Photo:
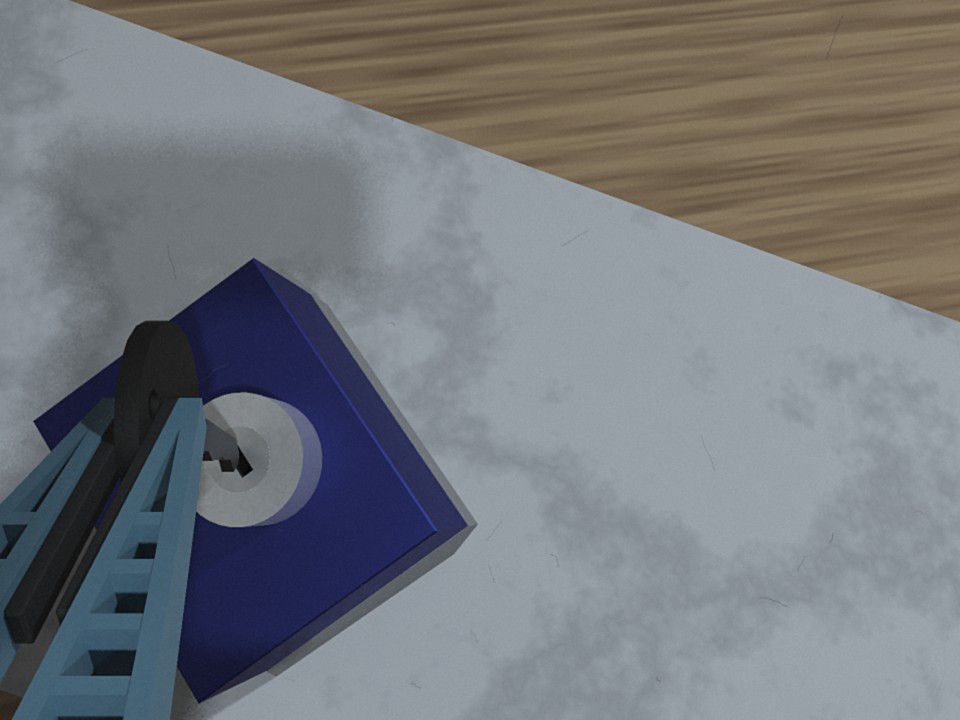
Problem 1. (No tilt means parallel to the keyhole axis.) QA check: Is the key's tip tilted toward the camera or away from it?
The tip is tilted 8° away from the camera.
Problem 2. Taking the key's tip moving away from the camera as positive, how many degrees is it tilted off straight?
8°
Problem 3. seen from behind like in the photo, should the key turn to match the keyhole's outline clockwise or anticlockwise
anticlockwise
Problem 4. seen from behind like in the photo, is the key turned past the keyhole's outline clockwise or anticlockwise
clockwise
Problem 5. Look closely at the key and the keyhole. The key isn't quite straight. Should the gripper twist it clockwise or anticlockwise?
anticlockwise
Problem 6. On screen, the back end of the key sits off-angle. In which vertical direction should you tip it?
Down
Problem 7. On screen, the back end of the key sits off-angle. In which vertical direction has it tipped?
Up
